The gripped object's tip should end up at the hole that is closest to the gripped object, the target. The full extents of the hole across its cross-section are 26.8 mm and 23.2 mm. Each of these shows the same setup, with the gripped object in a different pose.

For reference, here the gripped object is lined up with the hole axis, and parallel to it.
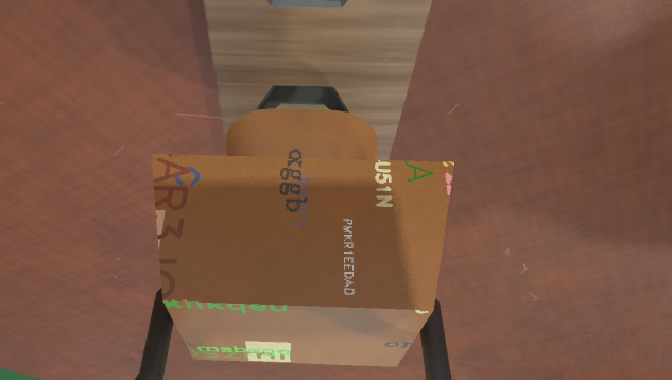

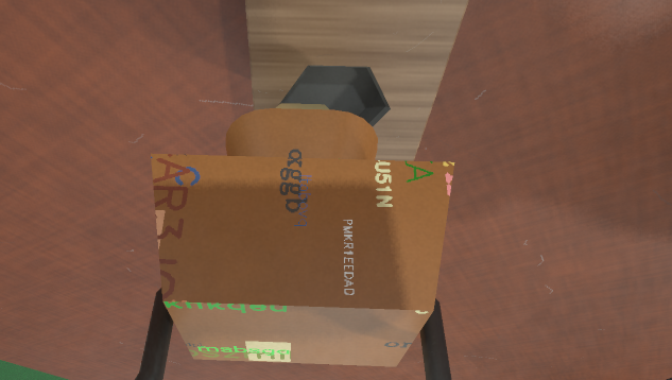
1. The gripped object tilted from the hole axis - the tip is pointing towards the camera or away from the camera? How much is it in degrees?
0 deg
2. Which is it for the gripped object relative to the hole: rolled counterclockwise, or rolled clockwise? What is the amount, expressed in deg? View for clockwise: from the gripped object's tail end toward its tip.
0 deg
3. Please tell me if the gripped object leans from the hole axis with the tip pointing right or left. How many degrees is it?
0 deg

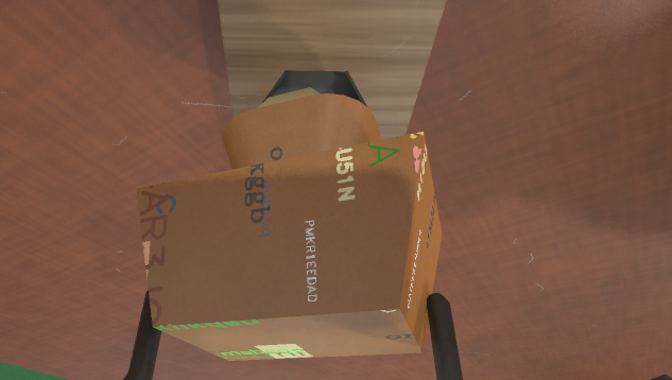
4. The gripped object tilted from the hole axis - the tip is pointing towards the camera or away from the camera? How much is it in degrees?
5 deg towards
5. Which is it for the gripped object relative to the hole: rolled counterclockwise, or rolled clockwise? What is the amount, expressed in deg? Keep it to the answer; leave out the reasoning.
21 deg counterclockwise
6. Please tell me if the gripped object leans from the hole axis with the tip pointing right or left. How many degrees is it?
1 deg right

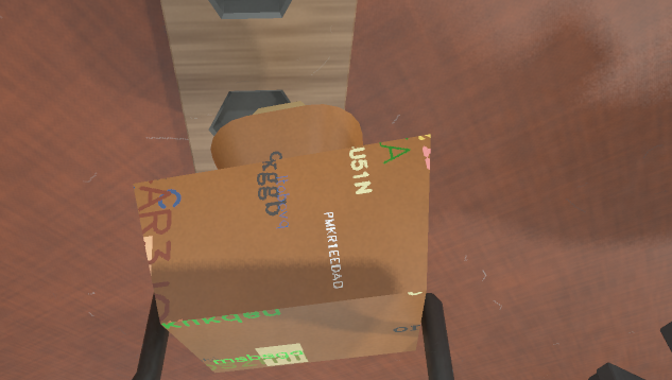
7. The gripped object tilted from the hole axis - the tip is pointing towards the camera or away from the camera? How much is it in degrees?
7 deg towards
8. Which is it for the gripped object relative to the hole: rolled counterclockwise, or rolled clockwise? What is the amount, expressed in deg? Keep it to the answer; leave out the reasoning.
11 deg counterclockwise
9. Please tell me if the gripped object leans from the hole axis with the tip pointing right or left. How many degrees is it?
1 deg left

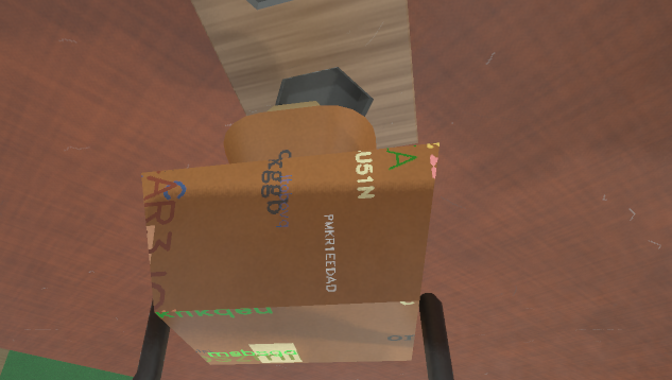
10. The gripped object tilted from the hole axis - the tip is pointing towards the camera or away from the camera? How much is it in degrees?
0 deg
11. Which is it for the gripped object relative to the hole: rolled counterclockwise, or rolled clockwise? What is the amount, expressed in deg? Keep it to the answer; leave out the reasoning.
6 deg clockwise
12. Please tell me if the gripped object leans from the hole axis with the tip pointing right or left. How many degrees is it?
0 deg

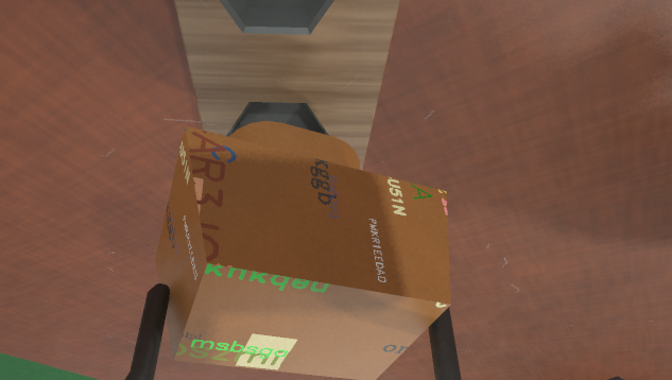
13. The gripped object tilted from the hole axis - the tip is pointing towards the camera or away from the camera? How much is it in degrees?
13 deg away
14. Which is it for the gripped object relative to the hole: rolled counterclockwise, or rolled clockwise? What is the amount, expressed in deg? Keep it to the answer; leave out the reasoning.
20 deg clockwise
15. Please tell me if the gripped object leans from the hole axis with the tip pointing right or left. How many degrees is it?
6 deg left

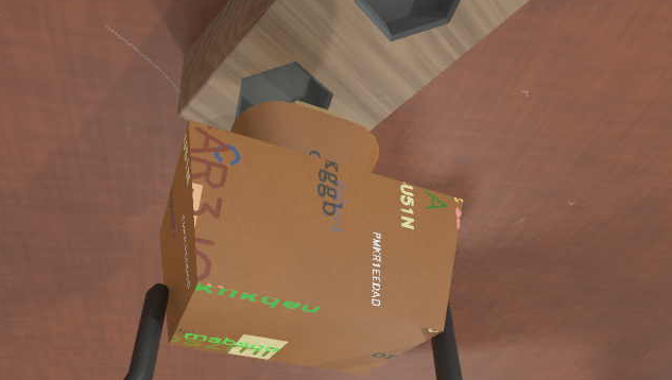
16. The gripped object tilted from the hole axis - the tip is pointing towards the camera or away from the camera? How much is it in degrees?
7 deg towards
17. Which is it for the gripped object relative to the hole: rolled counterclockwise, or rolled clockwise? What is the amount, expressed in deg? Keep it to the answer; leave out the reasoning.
23 deg counterclockwise
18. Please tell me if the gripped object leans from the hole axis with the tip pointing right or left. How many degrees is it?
8 deg right

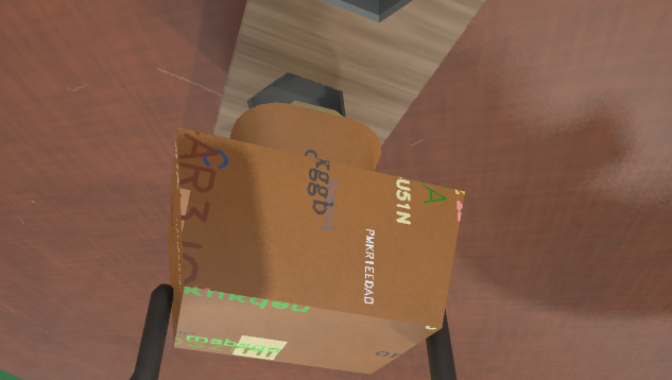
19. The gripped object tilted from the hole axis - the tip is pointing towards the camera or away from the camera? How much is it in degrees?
1 deg towards
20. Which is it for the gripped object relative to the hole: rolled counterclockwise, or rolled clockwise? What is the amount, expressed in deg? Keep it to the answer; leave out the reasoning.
3 deg counterclockwise
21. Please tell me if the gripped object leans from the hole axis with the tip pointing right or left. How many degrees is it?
3 deg left
